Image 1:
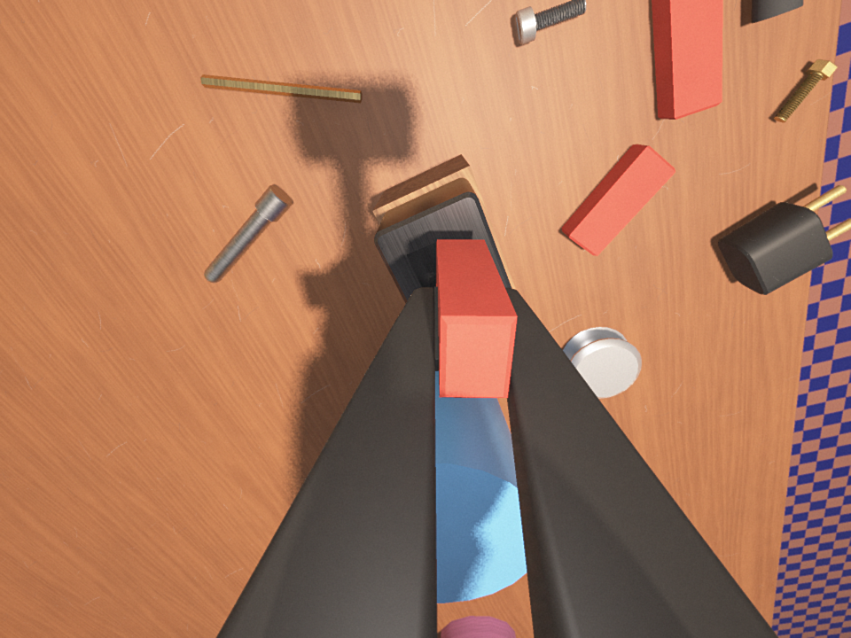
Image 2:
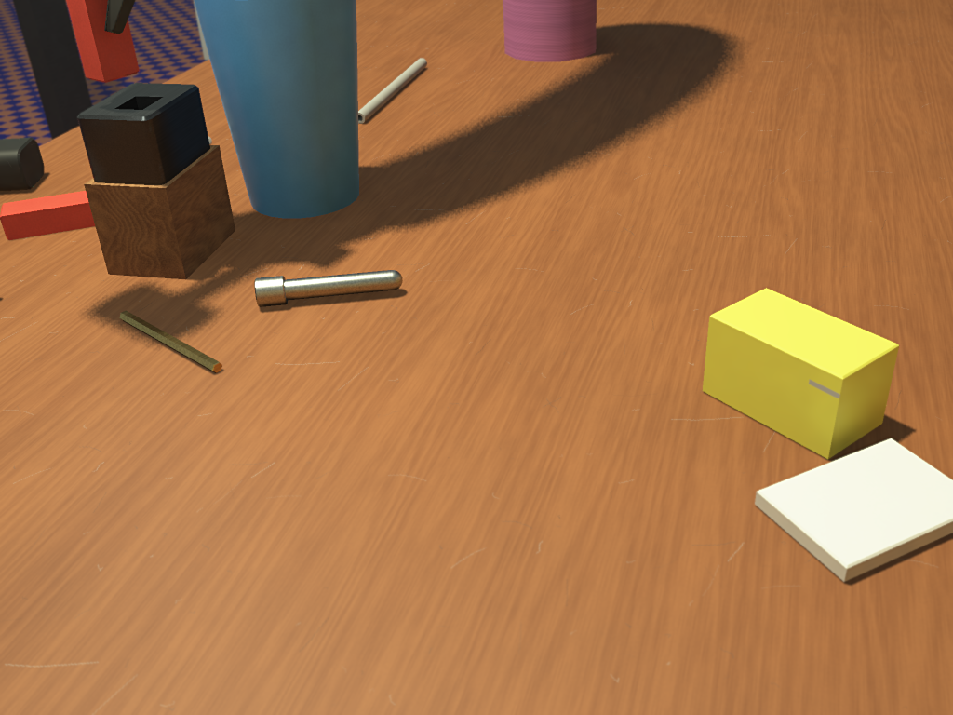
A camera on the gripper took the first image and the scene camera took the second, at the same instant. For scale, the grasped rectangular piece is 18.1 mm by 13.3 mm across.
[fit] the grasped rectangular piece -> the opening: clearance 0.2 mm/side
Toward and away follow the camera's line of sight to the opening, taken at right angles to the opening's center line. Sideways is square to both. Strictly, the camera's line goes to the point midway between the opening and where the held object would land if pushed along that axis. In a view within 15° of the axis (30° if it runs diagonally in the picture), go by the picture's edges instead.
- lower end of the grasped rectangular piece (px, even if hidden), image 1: (459, 268)
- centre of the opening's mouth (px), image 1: (437, 271)
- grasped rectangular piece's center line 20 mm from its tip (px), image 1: (464, 297)
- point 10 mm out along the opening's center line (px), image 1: (437, 283)
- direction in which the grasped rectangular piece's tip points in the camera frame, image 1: [0.02, -0.46, 0.89]
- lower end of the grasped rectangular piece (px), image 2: (113, 76)
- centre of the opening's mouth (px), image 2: (139, 102)
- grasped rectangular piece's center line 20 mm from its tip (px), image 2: (102, 29)
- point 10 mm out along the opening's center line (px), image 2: (133, 80)
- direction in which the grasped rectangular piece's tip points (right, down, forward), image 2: [0.04, 0.85, 0.53]
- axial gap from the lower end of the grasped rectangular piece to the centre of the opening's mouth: 1.23 cm
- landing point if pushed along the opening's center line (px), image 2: (120, 104)
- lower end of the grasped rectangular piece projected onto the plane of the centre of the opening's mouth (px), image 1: (456, 255)
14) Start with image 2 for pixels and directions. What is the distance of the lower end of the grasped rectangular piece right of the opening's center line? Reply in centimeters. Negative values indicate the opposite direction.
-0.80
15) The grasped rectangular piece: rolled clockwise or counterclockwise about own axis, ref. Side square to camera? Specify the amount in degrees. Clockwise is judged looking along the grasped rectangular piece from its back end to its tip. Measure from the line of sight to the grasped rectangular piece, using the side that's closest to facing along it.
32.8° counterclockwise
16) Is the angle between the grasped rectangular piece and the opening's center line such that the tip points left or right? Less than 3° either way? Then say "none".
none
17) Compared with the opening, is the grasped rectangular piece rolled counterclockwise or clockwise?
clockwise
